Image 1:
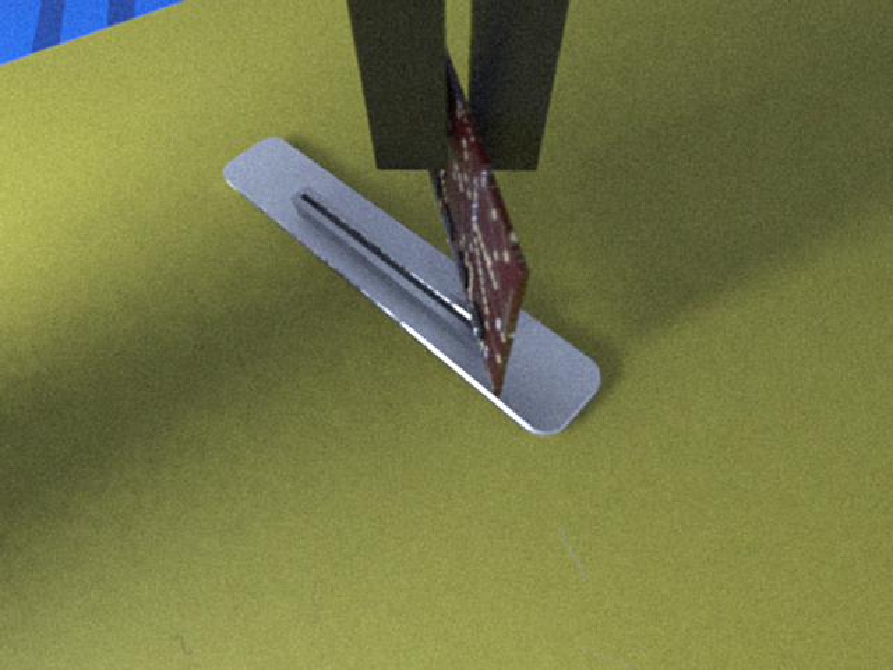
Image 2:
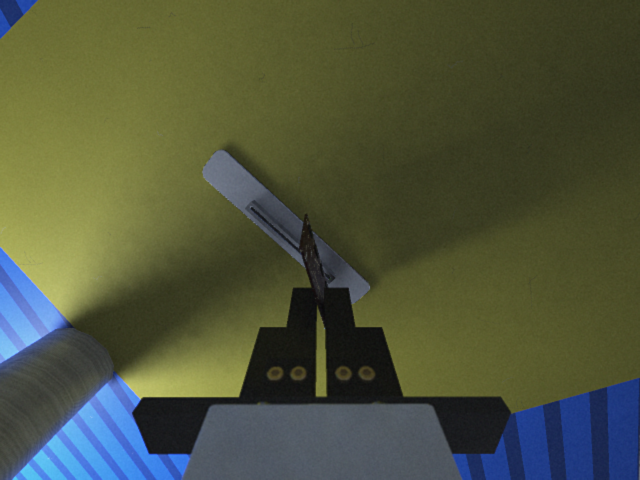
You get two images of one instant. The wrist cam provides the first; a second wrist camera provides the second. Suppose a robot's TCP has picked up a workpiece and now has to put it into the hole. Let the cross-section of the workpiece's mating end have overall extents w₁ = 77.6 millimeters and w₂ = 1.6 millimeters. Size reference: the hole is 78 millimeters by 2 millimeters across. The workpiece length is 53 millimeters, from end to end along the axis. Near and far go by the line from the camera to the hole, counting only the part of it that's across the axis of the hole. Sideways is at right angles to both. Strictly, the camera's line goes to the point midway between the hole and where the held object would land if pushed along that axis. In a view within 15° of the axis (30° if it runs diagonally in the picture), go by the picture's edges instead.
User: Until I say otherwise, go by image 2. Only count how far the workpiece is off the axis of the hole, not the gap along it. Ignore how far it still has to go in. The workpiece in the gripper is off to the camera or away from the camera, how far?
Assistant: Away from the camera, 3 mm.
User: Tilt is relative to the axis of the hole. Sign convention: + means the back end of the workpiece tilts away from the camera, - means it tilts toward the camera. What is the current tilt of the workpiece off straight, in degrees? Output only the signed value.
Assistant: +2
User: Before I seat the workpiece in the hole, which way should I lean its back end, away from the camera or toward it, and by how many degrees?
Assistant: Toward the camera, by 2 degrees.
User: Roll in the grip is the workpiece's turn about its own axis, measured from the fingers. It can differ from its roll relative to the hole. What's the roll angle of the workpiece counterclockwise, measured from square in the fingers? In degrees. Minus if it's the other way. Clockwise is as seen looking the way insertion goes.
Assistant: 14
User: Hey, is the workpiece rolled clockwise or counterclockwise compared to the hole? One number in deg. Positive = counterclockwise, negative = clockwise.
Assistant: -32
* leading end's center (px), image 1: [456, 261]
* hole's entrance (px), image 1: [383, 256]
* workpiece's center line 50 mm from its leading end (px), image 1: [458, 104]
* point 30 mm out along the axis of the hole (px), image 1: [358, 179]
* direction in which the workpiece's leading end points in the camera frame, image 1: [0.00, 0.44, 0.90]
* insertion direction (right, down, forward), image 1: [0.09, 0.51, 0.86]
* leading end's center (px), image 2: [321, 264]
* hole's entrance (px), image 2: [291, 244]
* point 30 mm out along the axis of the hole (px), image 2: [282, 260]
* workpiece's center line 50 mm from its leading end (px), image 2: [321, 309]
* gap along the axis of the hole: 10 mm
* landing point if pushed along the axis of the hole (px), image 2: [322, 259]
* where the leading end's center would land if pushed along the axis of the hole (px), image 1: [459, 283]
